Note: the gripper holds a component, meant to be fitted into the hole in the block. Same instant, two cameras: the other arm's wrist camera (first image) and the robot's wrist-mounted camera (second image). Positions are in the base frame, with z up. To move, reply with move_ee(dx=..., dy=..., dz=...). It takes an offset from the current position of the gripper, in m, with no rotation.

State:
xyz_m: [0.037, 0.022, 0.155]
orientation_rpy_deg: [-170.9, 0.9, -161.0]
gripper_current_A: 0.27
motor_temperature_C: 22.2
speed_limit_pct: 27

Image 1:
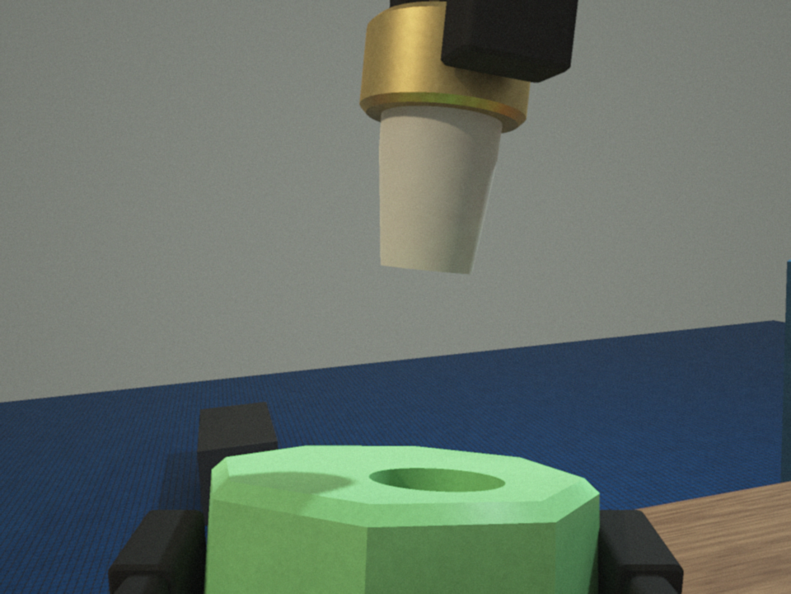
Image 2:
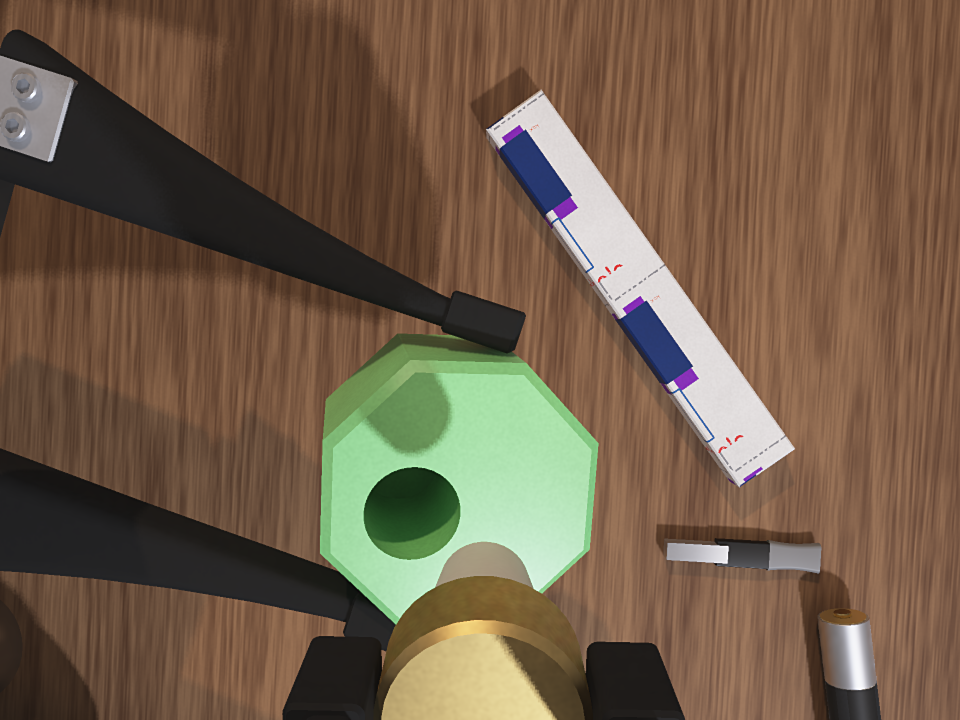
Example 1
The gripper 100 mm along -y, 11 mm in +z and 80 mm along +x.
move_ee(dx=0.080, dy=-0.100, dz=0.011)
